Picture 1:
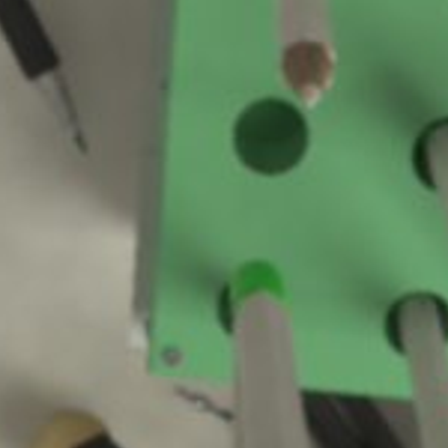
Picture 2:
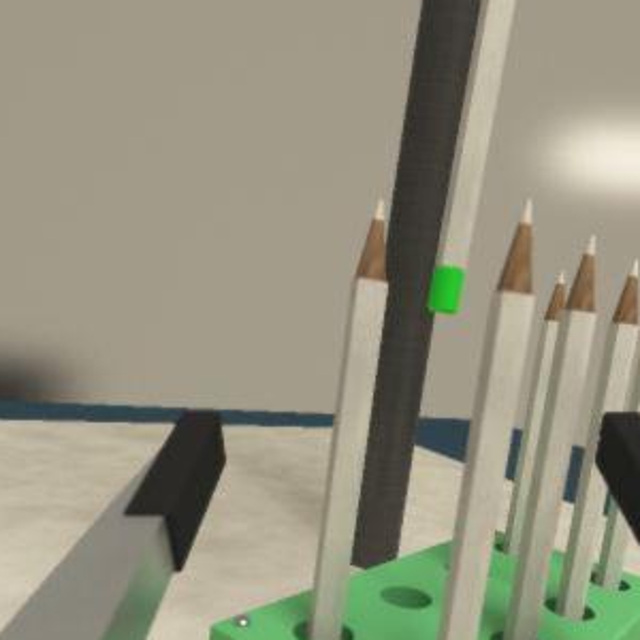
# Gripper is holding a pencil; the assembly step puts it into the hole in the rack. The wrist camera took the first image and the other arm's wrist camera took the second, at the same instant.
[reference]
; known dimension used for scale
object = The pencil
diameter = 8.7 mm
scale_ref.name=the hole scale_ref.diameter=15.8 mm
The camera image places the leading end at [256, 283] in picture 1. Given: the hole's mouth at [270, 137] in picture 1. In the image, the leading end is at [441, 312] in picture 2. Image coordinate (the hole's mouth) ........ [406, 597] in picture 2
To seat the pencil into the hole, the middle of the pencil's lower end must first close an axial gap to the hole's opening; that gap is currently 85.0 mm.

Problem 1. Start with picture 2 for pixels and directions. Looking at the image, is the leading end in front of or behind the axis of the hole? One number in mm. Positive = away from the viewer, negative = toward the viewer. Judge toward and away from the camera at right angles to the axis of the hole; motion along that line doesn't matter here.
+3.7
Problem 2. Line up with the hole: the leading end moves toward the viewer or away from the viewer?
toward
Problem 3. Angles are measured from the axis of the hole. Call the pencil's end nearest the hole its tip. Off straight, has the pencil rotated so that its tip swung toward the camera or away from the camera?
Away from the camera
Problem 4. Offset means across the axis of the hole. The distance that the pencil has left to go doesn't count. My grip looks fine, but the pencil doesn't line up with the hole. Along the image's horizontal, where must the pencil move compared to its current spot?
To the right of it.
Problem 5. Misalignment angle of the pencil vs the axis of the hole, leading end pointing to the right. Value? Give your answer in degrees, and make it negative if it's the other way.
-2
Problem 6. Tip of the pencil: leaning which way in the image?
Left
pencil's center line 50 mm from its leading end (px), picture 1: [274, 428]
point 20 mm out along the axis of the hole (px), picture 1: [272, 168]
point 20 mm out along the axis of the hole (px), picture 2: [415, 533]
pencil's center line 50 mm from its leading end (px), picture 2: [475, 129]
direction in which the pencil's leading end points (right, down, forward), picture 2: [-0.16, 0.97, 0.19]
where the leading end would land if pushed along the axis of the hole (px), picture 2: [400, 591]
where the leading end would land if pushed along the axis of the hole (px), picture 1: [254, 124]
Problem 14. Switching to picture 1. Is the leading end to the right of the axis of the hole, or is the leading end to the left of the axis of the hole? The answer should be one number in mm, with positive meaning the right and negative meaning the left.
-3.3
